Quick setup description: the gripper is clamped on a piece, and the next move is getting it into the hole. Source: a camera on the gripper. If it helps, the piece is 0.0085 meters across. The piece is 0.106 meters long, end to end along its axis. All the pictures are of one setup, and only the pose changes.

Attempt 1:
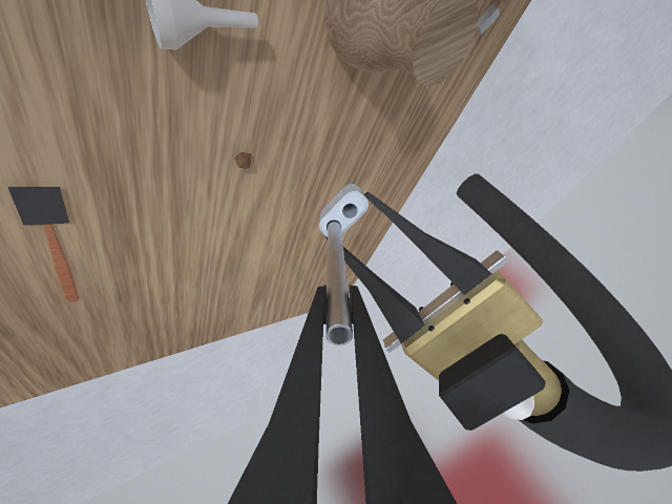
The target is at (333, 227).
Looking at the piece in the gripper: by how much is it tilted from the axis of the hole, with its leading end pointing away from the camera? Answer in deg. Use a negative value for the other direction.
0
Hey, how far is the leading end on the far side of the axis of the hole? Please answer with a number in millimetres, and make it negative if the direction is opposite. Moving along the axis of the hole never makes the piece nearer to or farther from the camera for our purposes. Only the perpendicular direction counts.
0.2
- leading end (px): (334, 228)
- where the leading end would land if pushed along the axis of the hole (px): (334, 227)

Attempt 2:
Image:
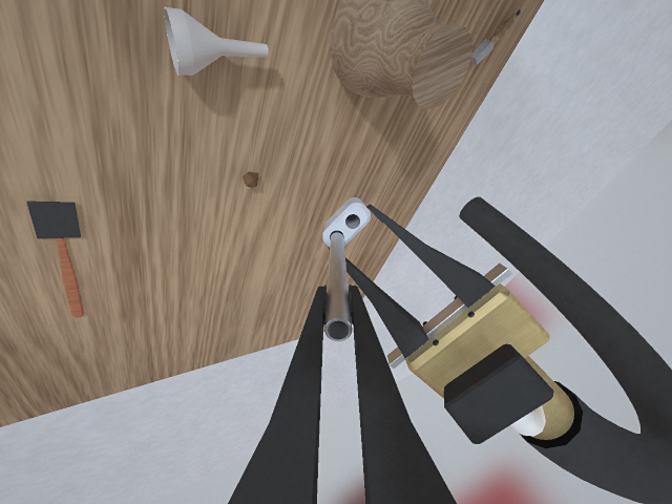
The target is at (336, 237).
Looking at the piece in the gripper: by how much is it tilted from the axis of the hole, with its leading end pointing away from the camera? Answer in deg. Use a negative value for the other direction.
0
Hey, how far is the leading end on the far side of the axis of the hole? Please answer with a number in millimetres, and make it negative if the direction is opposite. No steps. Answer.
0.0
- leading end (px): (336, 238)
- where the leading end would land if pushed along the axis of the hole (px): (336, 237)

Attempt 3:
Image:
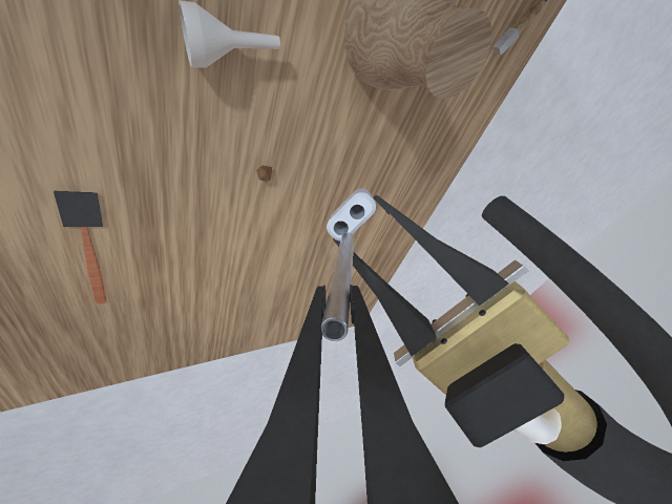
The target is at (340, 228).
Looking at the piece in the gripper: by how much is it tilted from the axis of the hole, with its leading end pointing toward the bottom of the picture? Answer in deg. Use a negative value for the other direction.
0
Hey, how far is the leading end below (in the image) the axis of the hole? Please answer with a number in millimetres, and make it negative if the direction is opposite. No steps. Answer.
6.8
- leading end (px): (347, 238)
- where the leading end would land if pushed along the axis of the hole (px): (347, 238)

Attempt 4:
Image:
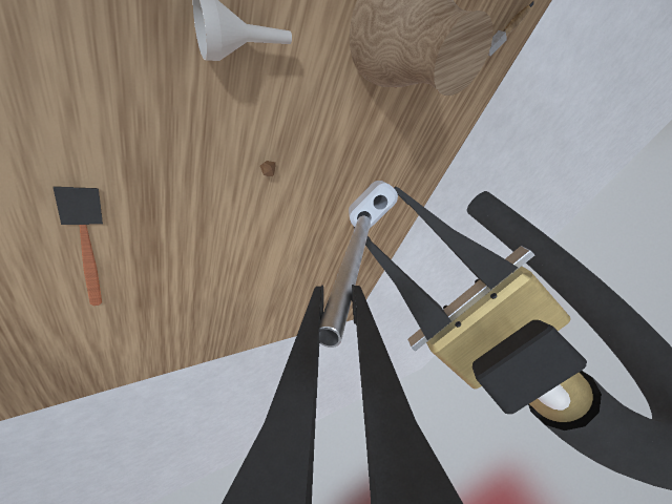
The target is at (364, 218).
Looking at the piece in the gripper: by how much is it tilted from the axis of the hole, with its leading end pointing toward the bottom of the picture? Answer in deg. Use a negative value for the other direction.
-8
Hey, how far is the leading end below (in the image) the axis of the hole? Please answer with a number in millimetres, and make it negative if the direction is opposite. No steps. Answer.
0.0
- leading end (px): (363, 222)
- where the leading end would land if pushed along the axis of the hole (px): (362, 218)

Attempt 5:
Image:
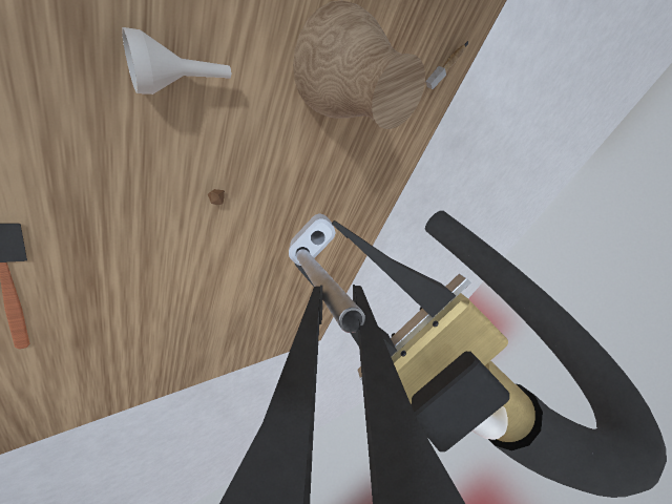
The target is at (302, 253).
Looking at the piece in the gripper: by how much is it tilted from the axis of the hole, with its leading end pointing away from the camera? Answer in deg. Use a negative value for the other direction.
5
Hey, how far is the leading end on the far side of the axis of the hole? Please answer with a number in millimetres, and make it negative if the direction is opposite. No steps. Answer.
-0.3
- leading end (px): (302, 255)
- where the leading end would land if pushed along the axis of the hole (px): (302, 253)
